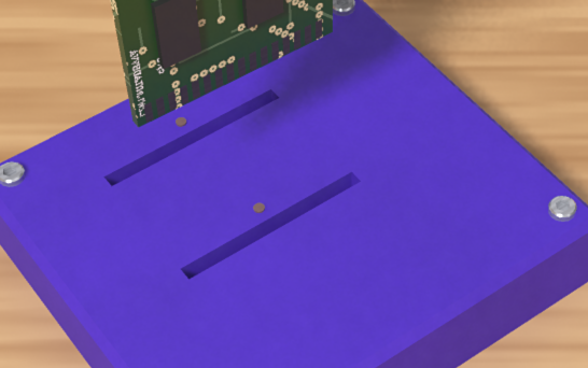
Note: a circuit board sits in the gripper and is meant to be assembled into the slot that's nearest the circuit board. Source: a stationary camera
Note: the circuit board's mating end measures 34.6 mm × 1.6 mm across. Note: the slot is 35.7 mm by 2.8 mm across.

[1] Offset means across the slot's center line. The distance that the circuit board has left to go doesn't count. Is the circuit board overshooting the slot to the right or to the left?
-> left
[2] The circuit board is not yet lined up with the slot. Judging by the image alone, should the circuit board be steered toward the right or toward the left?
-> Toward the right
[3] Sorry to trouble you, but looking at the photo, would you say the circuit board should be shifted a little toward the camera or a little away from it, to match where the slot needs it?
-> toward
